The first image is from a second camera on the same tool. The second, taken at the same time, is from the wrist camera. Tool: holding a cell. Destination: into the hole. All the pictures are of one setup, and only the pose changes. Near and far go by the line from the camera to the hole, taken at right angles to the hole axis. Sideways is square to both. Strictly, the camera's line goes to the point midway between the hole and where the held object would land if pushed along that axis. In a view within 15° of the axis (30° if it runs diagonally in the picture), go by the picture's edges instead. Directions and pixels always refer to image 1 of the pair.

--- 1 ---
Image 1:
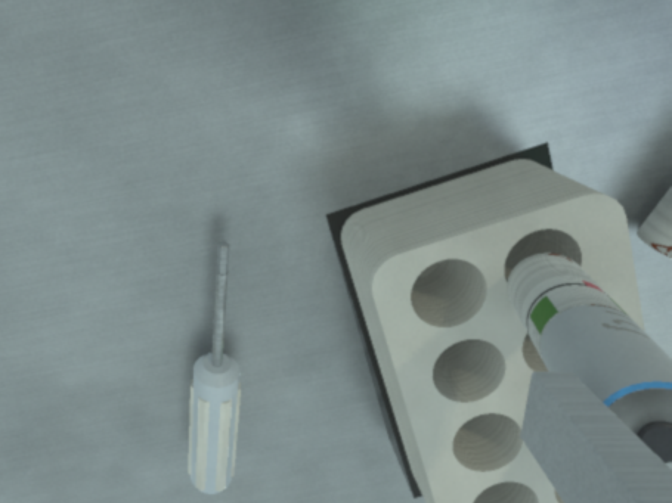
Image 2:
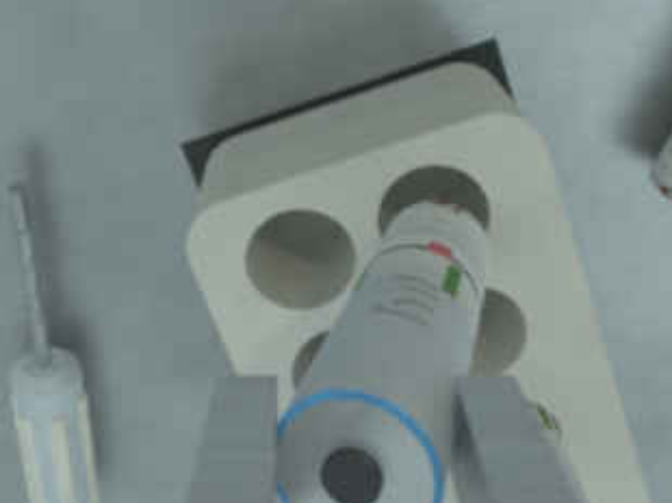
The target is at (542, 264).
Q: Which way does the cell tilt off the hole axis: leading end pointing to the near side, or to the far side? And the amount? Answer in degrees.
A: 16.2° to the far side
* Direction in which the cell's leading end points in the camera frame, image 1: [0.28, -0.19, 0.94]
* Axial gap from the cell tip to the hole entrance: 2.6 mm

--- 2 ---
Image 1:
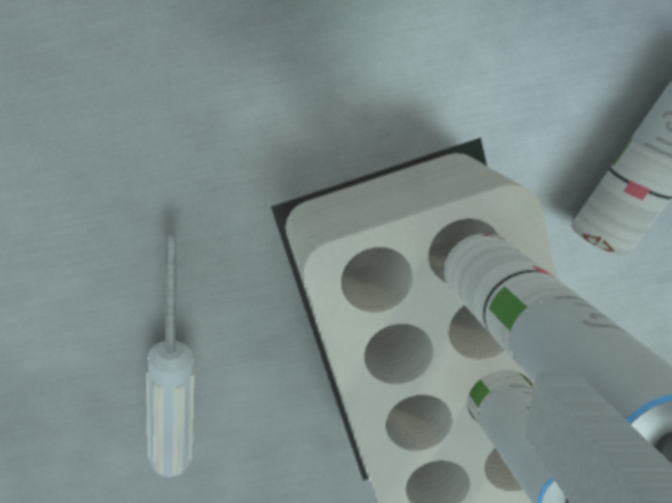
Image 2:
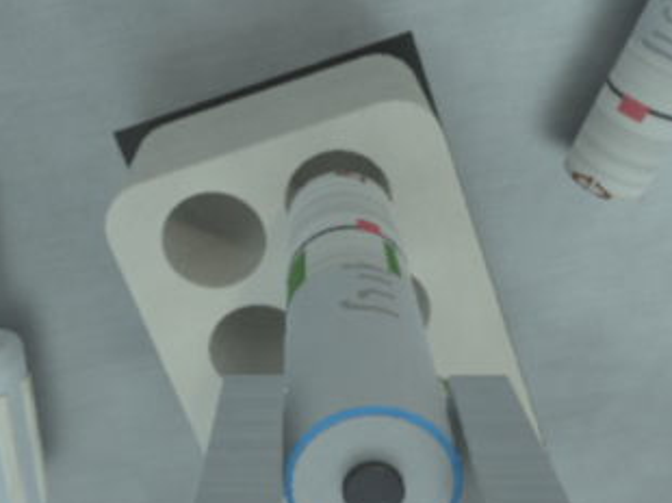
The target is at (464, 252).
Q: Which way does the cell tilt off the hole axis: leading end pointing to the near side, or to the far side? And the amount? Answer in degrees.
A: 0.0°
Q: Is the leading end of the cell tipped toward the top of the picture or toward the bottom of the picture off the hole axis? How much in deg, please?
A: 0.0°
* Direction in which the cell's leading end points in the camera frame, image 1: [0.00, -0.28, 0.96]
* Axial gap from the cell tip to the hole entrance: 9.0 mm

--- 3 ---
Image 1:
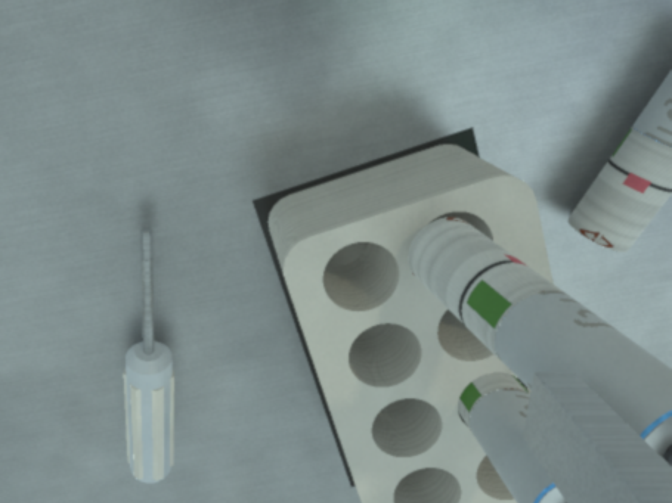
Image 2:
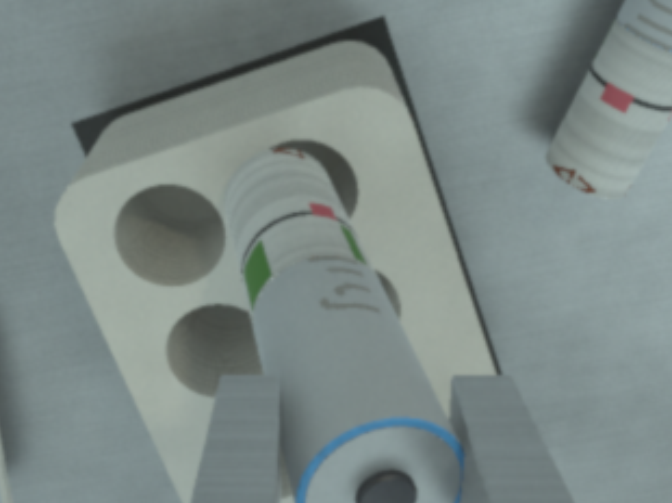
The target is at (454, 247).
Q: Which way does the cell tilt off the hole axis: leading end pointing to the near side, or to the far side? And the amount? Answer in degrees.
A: 11.4° to the near side
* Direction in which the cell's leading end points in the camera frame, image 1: [-0.19, -0.36, 0.91]
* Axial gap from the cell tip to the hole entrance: 1.8 mm

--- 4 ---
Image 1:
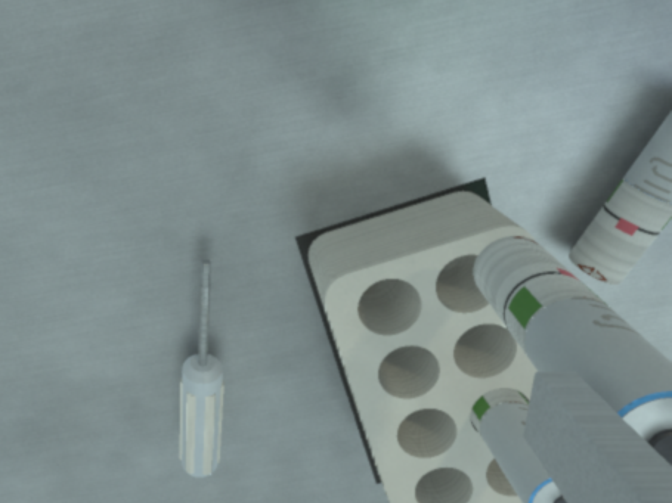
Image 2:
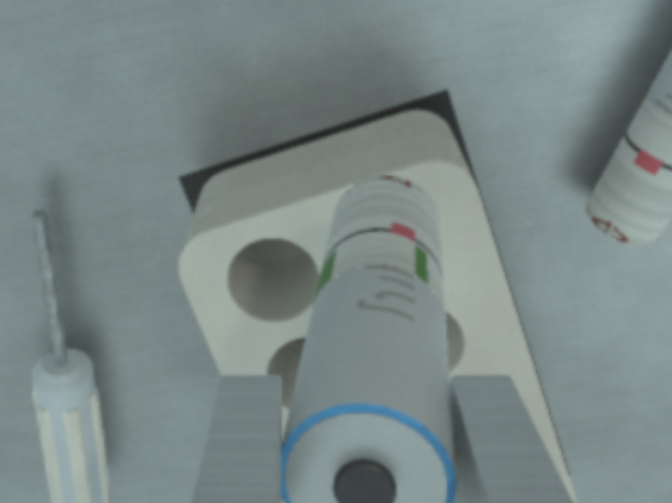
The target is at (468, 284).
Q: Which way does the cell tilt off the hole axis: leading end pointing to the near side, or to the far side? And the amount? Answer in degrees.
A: 4.7° to the far side
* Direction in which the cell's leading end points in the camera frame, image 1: [0.13, -0.27, 0.95]
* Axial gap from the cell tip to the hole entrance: 26.7 mm

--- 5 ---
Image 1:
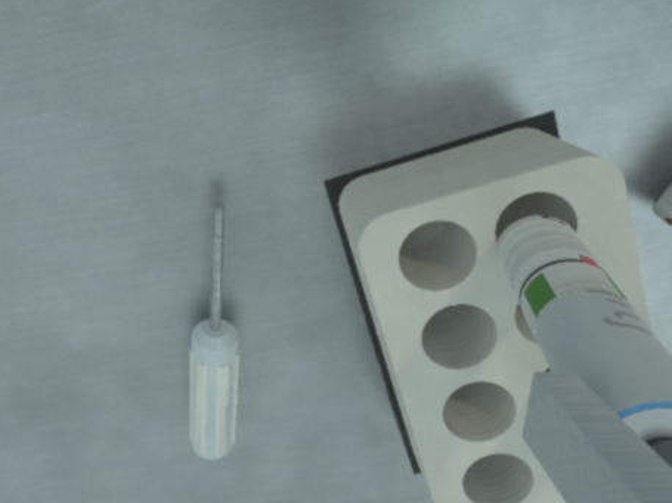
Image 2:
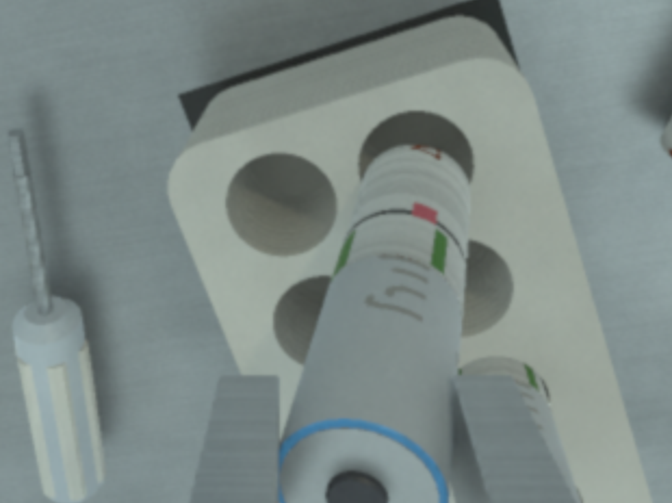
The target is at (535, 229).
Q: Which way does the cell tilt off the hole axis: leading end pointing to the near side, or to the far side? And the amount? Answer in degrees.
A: 2.8° to the far side
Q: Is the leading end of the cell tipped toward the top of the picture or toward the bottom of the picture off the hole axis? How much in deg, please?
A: 9.6° up
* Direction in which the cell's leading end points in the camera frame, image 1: [0.21, -0.38, 0.90]
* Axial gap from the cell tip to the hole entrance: 1.6 mm

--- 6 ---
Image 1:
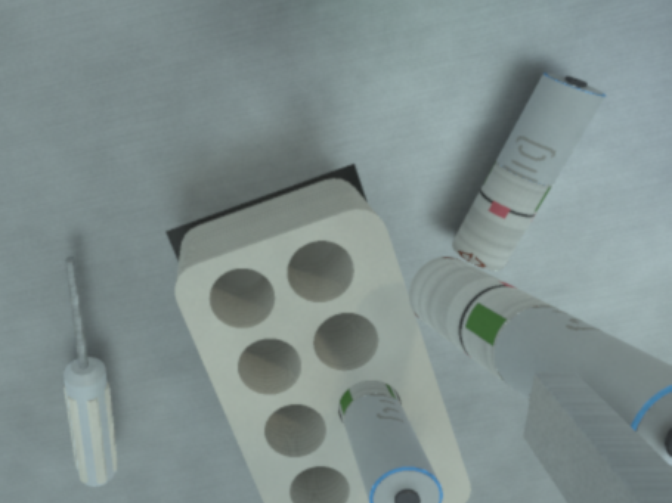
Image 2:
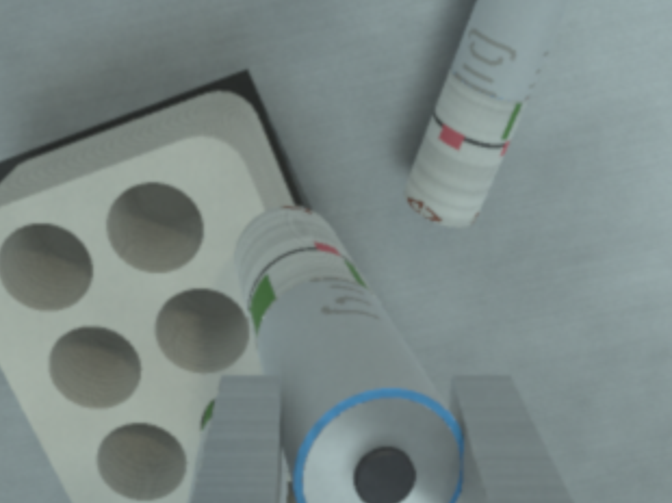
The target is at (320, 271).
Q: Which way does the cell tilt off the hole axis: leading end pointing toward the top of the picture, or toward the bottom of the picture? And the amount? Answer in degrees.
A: 5.0° down
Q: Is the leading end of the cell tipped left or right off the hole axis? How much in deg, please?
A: 10.6° left
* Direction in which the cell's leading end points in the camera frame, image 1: [-0.16, -0.17, 0.97]
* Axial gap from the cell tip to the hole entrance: 21.3 mm
